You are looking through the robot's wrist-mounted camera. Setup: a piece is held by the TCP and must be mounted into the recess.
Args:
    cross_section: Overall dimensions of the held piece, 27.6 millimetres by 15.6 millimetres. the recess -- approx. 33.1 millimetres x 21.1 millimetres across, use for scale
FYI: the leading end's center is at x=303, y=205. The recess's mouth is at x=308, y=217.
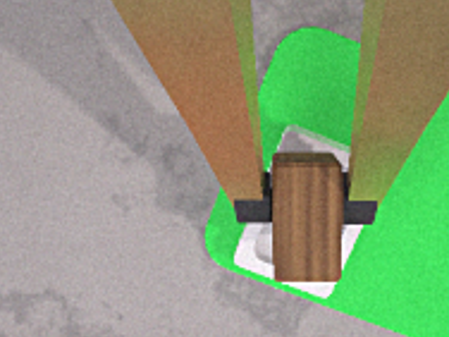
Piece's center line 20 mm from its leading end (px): x=307, y=222
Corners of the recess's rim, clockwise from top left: x=295, y=147, x=369, y=177, x=320, y=283, x=249, y=256
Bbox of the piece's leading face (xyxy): [276, 155, 330, 254]
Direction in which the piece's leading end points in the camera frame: [-0.05, -0.22, 0.97]
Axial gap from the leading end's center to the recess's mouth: 7.4 mm
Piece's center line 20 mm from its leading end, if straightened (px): x=302, y=233
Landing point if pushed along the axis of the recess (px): x=303, y=196

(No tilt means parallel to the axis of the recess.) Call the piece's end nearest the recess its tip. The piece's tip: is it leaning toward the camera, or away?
away

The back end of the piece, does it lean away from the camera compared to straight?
No

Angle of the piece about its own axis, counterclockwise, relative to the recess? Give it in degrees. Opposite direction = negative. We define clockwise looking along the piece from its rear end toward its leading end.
22

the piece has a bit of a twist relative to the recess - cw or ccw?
ccw

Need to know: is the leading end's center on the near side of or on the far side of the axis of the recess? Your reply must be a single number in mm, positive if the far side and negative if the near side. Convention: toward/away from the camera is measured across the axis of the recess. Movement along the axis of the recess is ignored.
-5.8

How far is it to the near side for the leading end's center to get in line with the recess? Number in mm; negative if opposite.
-5.8
